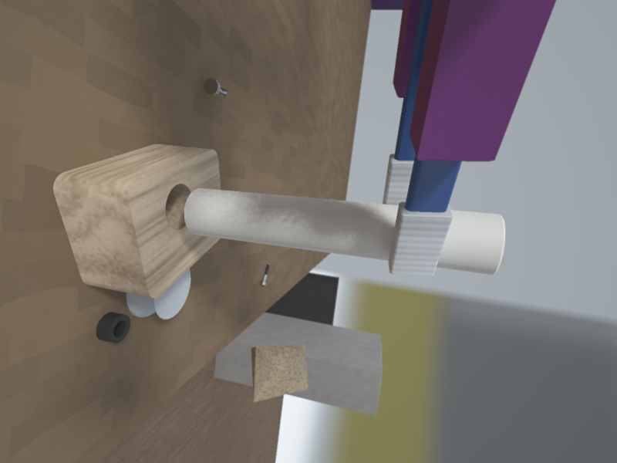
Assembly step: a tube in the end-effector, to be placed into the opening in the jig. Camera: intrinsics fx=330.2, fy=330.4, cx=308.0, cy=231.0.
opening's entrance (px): (180, 206)
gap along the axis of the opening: 0.011 m
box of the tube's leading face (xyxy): [184, 188, 212, 234]
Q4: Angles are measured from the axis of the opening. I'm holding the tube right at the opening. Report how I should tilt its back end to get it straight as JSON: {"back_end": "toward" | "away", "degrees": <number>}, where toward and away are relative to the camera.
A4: {"back_end": "away", "degrees": 6}
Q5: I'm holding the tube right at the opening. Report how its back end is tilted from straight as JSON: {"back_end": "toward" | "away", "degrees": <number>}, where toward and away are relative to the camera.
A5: {"back_end": "toward", "degrees": 6}
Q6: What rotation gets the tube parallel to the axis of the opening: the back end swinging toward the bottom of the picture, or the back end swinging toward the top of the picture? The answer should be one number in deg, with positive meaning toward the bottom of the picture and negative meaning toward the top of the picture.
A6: 1
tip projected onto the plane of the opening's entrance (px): (179, 208)
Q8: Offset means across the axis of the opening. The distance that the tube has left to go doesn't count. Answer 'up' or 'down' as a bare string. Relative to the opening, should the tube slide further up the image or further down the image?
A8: up
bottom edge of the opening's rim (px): (177, 229)
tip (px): (199, 211)
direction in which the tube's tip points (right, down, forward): [-0.95, -0.11, 0.29]
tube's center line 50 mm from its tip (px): (289, 221)
